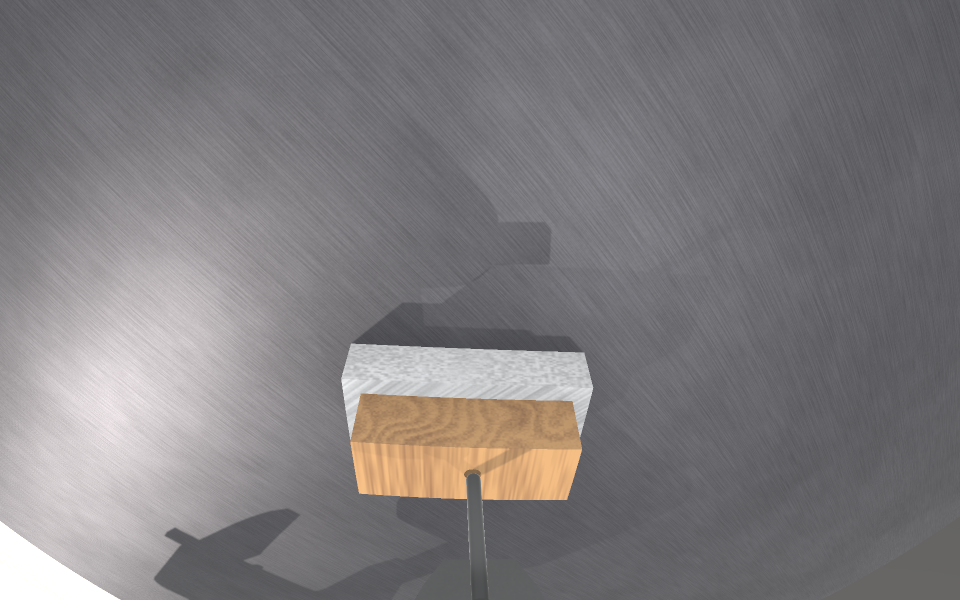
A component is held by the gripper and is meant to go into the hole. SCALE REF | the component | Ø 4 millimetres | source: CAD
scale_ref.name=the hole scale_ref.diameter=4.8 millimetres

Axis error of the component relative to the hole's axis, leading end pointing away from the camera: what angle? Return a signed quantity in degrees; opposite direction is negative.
2.9
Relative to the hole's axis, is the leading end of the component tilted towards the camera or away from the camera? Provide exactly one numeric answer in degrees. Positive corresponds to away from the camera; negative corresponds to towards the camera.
2.9
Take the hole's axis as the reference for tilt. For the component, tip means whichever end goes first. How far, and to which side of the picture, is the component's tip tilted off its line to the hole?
2.2° to the left
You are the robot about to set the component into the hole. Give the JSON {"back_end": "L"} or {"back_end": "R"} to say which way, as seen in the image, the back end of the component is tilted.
{"back_end": "R"}
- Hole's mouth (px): (472, 474)
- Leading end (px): (473, 474)
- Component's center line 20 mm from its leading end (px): (476, 533)
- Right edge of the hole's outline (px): (481, 474)
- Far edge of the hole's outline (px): (472, 479)
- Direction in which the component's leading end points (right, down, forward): [-0.05, -0.52, 0.85]
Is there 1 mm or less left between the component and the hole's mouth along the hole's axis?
Yes
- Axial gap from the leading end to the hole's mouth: 0 mm
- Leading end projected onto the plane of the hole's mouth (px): (473, 474)
